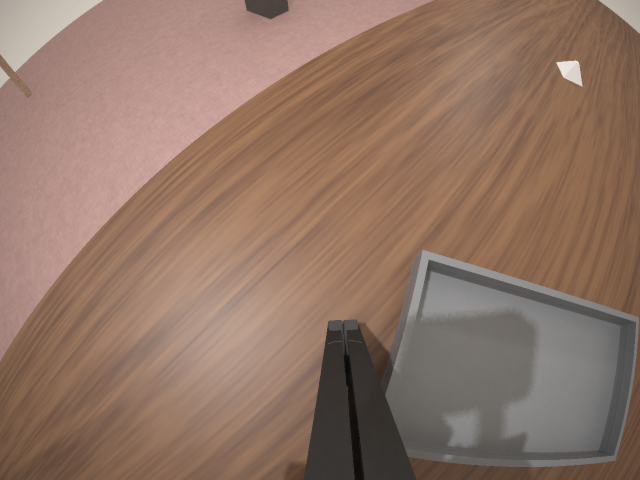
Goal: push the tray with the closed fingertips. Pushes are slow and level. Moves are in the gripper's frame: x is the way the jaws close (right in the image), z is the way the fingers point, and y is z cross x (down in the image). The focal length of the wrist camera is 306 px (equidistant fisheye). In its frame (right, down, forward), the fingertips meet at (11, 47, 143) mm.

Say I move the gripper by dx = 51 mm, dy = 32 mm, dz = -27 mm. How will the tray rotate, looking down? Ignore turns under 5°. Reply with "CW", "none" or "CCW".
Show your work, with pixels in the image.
The push goes from (342, 336) to (445, 409).
In the image, it goes mostly right.
The center of mass is at (533, 378).
The push's line passes below the center of mass.
Pushing right, below the center of mass, turns it counterclockwise.
Answer: CCW

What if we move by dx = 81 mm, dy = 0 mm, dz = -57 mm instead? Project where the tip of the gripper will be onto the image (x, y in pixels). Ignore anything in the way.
(545, 398)
